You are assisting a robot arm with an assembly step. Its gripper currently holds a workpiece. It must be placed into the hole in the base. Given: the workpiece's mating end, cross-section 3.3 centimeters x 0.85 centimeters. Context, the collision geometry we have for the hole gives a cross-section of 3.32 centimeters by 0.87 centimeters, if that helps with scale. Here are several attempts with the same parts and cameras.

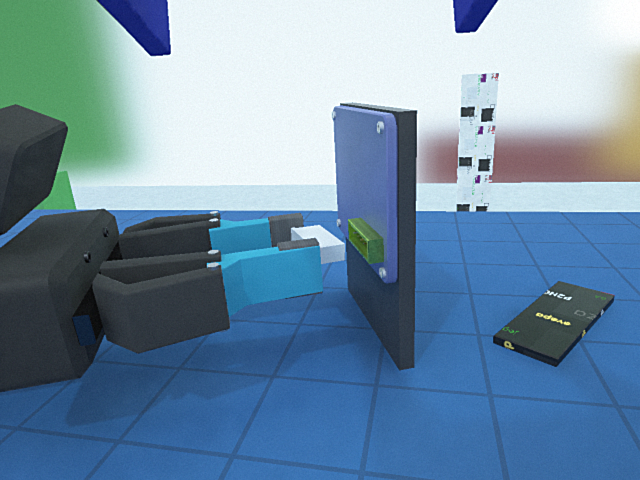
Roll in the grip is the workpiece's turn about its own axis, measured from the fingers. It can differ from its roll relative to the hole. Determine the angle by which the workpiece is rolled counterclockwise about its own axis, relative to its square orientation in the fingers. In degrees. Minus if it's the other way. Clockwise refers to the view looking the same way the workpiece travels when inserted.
0
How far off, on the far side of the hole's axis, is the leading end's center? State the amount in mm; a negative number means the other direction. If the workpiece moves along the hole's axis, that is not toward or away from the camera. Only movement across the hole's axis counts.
+9.2
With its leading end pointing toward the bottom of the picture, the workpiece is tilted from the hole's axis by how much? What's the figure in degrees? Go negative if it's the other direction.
-1
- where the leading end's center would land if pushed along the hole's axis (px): (352, 238)
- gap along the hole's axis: 11.3 mm

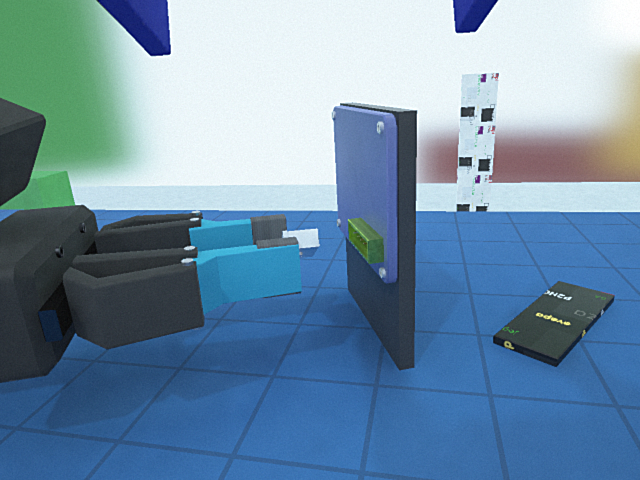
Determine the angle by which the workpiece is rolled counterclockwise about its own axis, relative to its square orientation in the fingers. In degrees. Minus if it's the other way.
+29
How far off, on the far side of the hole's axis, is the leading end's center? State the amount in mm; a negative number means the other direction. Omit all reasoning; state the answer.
+3.6
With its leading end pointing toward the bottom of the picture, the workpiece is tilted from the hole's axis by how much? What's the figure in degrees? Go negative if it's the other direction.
+2
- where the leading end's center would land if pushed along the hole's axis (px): (355, 238)
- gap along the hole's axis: 21.1 mm

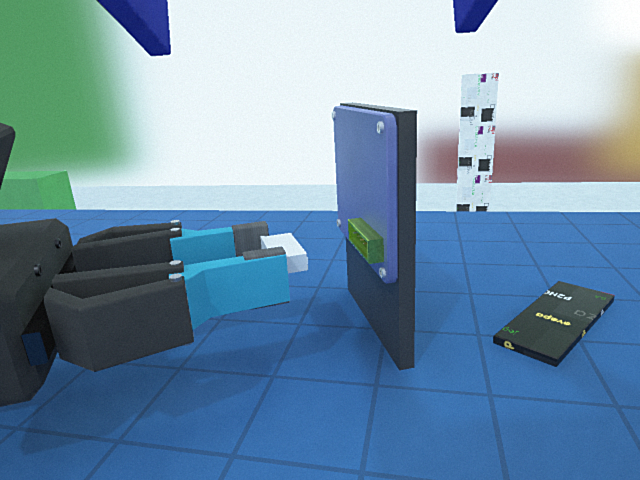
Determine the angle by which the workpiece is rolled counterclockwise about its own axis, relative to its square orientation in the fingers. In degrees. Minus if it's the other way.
0
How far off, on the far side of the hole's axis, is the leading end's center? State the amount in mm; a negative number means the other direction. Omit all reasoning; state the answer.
+6.7
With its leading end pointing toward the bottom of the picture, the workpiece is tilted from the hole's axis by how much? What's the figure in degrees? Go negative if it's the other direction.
-1
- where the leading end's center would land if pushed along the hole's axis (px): (354, 243)
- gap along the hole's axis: 29.2 mm

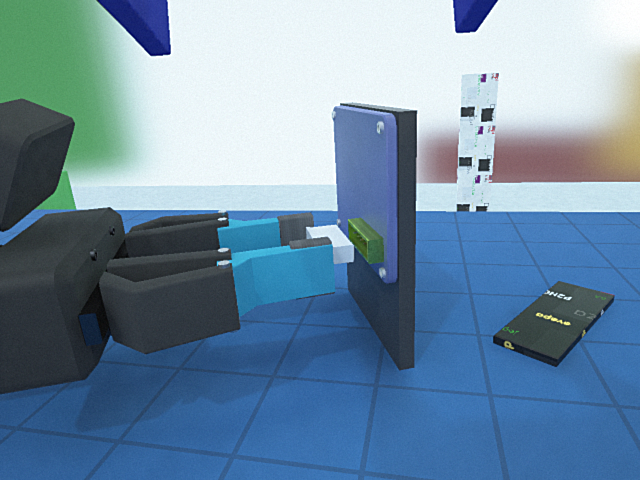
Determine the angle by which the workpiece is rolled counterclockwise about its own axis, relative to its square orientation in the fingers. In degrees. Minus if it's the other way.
0
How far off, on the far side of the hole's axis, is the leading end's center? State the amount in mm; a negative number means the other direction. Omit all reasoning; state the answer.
0.0
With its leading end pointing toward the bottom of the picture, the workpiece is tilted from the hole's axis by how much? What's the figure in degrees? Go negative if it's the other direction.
0
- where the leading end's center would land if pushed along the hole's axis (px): (357, 240)
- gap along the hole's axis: 6.7 mm

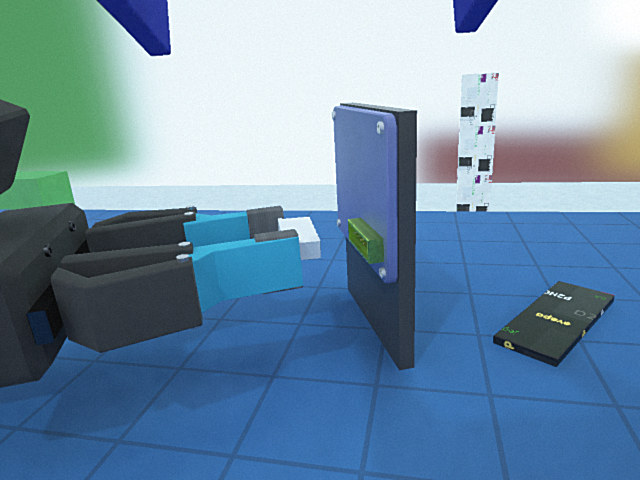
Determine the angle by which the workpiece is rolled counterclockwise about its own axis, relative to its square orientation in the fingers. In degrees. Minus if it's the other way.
-4
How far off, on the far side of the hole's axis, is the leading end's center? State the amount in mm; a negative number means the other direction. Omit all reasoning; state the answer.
-3.8
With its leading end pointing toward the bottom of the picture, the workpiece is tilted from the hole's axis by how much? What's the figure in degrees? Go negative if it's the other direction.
+2
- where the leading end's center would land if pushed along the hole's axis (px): (358, 230)
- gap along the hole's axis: 22.0 mm

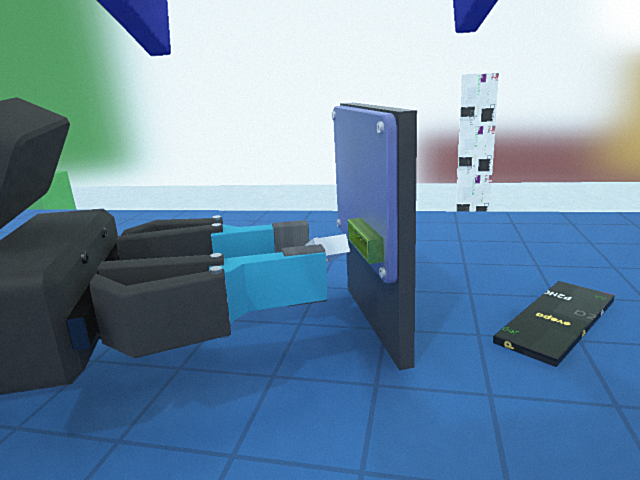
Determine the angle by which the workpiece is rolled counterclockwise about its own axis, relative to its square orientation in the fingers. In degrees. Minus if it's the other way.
+29
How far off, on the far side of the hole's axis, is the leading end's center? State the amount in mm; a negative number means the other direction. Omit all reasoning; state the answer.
+1.1
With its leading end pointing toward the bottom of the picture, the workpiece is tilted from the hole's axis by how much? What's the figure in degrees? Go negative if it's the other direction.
-1
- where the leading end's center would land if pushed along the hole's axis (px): (357, 246)
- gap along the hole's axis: 10.5 mm

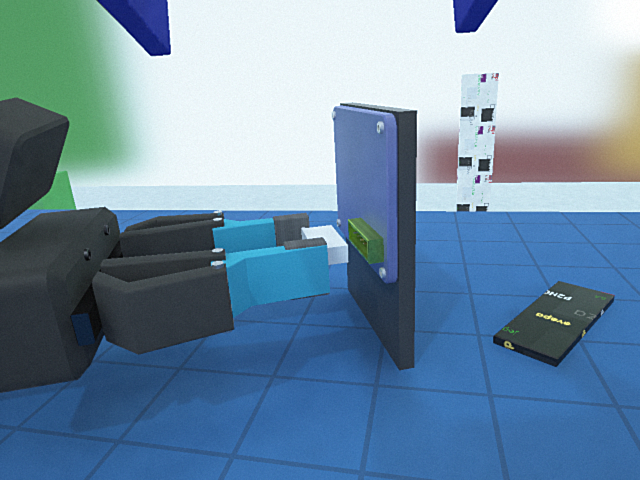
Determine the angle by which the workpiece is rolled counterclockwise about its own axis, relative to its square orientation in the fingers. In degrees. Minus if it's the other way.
0
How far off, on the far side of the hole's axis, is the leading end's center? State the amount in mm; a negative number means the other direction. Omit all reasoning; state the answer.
0.0
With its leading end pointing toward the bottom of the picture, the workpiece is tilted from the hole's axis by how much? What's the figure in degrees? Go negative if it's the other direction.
0
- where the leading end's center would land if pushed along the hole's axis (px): (357, 240)
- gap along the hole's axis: 9.2 mm
